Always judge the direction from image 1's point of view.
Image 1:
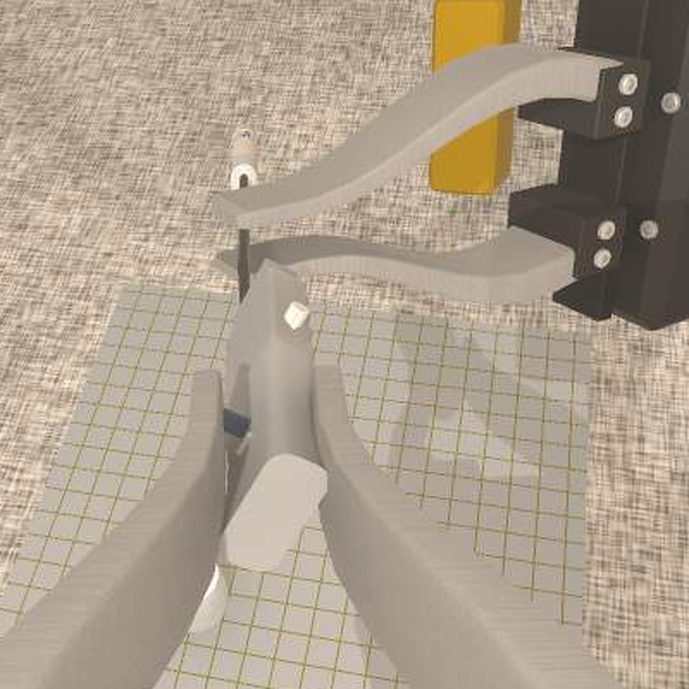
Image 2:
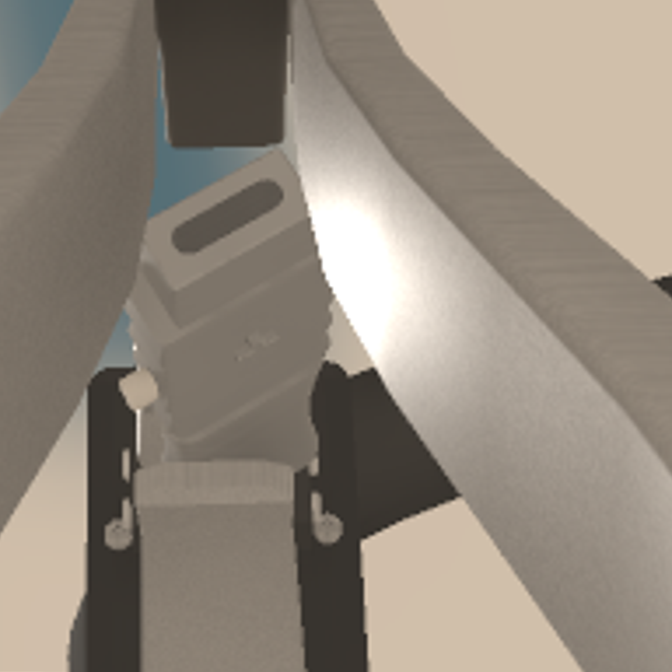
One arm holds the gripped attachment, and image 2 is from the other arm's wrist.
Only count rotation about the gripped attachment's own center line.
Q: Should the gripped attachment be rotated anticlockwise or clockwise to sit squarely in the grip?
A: anticlockwise

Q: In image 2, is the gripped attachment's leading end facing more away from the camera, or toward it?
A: toward

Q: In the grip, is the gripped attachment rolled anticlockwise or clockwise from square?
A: clockwise
